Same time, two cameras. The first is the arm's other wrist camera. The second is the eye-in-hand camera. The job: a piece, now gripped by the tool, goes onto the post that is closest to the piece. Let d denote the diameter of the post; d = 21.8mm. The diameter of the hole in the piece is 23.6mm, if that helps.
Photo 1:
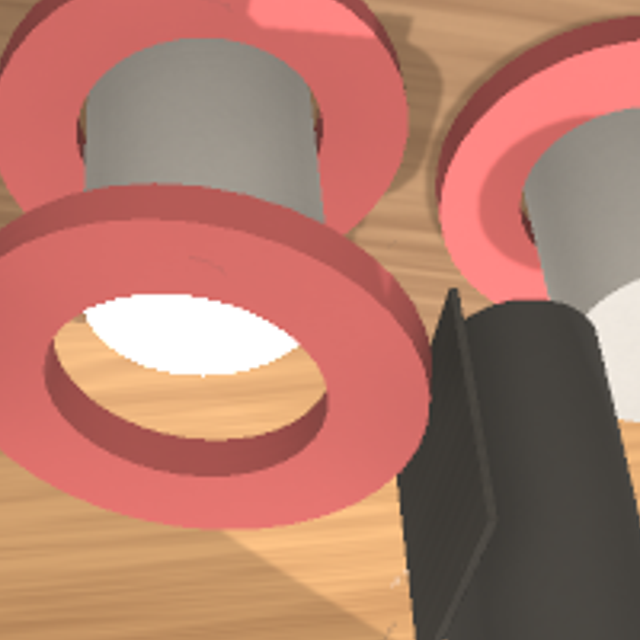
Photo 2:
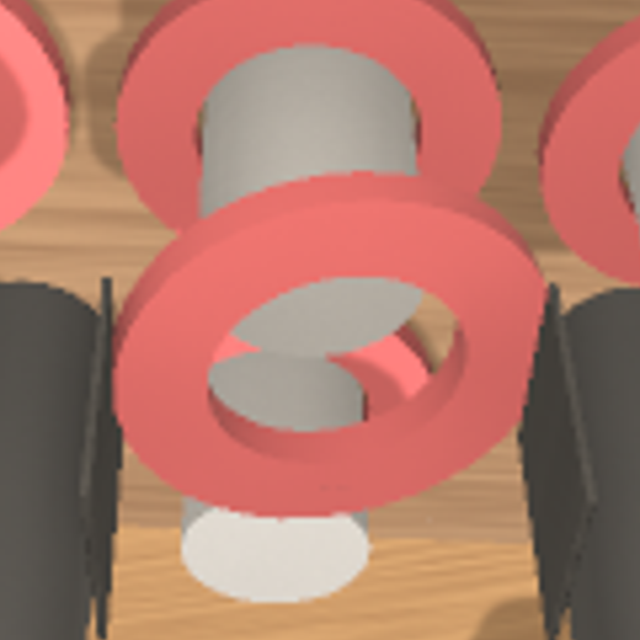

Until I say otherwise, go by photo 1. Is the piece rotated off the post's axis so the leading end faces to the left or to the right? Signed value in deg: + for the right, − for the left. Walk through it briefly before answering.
Leading end at [191, 353]
10 mm back along its center line: [174, 449]
If it were straight, that would be at [194, 447]
The difference has a component of 20.4 px to the left
At about 12.58 px/mm, that's 20.4 / 12.58 = 1.6 mm
Its tail end leans asin(1.6 / 10) = 9° that way, so its leading end points to the right
So: 9
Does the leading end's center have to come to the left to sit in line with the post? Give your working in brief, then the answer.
Leading end at [191, 353], post at [206, 292]
Gap along the axis ≈ 7.6 mm
Pushed straight on, it lands at [189, 288]
Its miss has a component of 16.0 px to the left
Scale that way ≈ 11.56 px/mm
Offset = 16.0 / 11.56 = 1.4 mm
So: no
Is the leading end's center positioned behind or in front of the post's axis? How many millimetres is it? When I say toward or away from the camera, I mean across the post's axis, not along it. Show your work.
Photo 1: leading end at [191, 353], post at [206, 292]
Photo 2: leading end at [329, 343], post at [311, 280]
Let g be the gap along the axis, d the offset away from photo 1's camera, and s the offset to the right in photo 1
s ≈ -1.4 mm
In photo 1 it looks 5.0 mm out along the axis: 0.72 g + 0.69 d = 5.0
In photo 2 it looks 5.8 mm out along the axis: 0.71 g - 0.7 d + 0.07 s = 5.8
Solving: g = 7.6 mm, d = -0.7 mm
So: in front, 0.7 mm
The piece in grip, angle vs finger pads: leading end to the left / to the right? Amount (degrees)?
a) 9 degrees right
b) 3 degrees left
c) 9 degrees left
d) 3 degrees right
a
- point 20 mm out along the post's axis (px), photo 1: [212, 476]
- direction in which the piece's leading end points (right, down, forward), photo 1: [0.17, -0.74, 0.65]
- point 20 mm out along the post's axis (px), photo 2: [316, 447]
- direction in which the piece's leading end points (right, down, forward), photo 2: [-0.15, -0.67, 0.72]
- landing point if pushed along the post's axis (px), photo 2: [327, 283]
